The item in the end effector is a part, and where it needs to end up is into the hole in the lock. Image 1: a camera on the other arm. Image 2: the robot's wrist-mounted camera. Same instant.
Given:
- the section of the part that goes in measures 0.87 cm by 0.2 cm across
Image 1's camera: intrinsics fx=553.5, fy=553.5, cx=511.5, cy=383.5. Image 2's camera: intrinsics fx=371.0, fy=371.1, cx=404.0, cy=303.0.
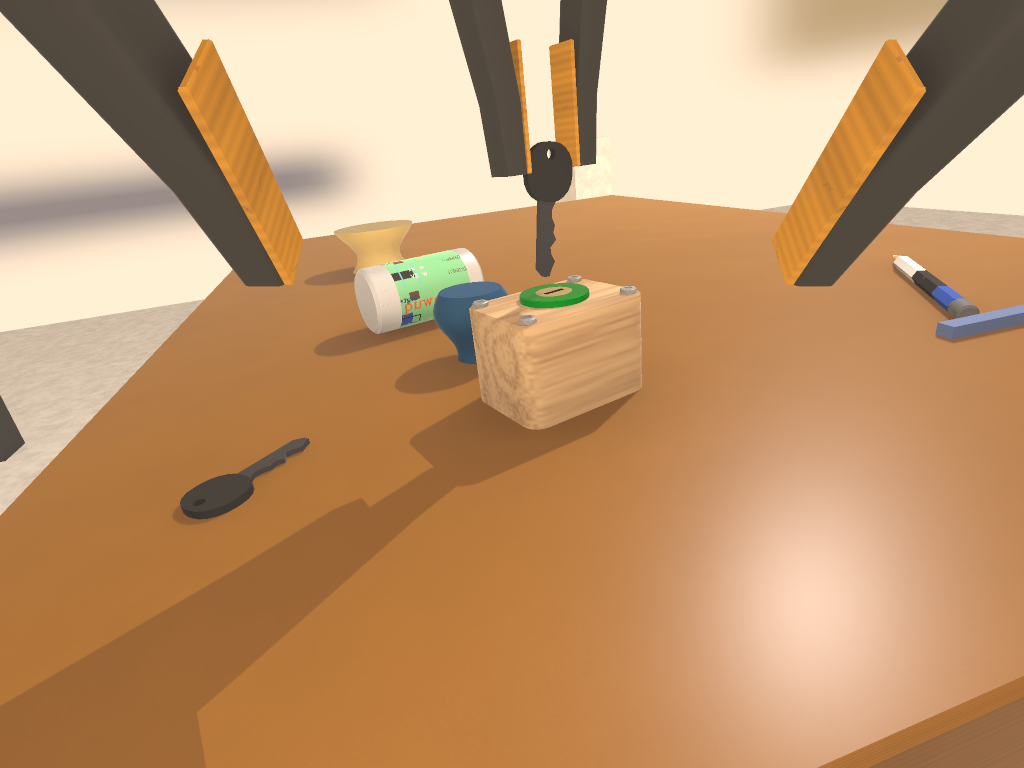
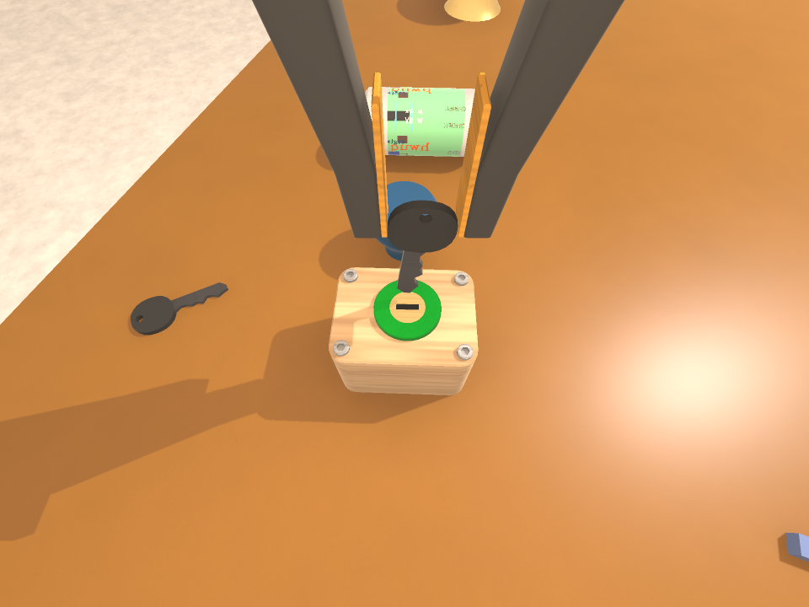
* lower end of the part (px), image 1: (545,276)
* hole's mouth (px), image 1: (553,291)
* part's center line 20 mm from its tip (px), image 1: (546,225)
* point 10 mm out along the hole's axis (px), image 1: (551,266)
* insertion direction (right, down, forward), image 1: [0.11, 0.91, 0.39]
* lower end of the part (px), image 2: (407,290)
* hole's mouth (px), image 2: (407,306)
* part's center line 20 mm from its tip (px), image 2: (413,263)
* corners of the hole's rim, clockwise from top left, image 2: (396,303), (418,304), (418,310), (396,309)
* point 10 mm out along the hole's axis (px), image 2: (407,294)
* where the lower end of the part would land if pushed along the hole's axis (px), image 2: (406,297)
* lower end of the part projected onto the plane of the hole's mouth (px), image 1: (546,290)
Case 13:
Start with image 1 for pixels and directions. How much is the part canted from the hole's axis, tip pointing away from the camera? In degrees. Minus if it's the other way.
-3
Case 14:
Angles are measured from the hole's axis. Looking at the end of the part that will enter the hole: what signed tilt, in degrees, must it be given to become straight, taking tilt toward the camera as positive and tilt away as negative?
-3°
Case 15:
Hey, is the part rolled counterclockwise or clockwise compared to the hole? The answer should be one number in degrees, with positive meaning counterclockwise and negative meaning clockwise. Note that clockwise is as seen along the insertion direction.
+2
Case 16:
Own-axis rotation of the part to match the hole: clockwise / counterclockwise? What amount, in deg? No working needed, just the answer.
2 deg clockwise
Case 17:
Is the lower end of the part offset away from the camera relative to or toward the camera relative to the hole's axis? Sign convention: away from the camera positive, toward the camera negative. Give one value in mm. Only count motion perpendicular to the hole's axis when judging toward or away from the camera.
+3.3
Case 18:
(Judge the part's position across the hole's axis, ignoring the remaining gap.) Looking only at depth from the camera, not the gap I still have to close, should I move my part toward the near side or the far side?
Toward the near side.
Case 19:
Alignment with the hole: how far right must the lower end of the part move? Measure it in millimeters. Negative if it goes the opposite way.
+2.8
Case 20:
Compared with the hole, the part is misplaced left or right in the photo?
Left
